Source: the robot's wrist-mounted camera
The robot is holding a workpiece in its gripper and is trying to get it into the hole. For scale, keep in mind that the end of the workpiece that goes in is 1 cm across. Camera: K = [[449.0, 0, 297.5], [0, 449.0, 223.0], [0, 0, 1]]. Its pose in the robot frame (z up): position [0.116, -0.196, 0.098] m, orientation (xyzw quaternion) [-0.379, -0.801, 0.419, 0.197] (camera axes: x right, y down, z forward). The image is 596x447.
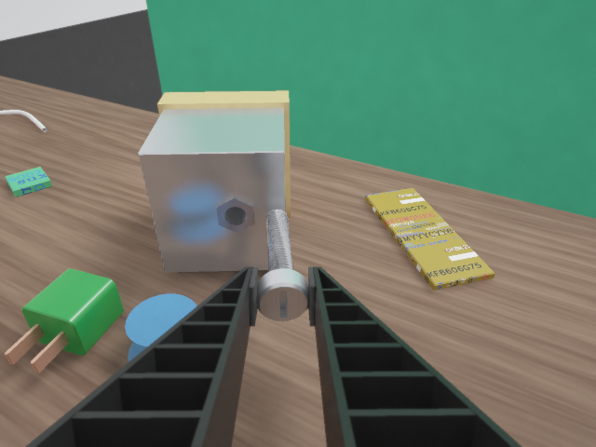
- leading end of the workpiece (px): (277, 217)
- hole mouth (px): (235, 216)
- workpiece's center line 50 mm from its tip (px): (282, 292)
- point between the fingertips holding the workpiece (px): (283, 285)
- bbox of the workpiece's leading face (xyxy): [266, 209, 287, 226]
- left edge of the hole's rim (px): (224, 215)
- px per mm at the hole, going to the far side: 1.8
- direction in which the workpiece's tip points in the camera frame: [-0.08, -0.56, 0.83]
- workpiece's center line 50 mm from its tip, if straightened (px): (276, 293)
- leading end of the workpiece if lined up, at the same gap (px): (235, 218)
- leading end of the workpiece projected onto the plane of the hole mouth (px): (277, 215)
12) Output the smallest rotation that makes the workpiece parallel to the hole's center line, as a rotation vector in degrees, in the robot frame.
[-1, 1, -3]
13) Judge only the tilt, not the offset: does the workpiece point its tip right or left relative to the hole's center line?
left
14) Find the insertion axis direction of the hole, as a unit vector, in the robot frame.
[-0.75, -0.66, 0.00]
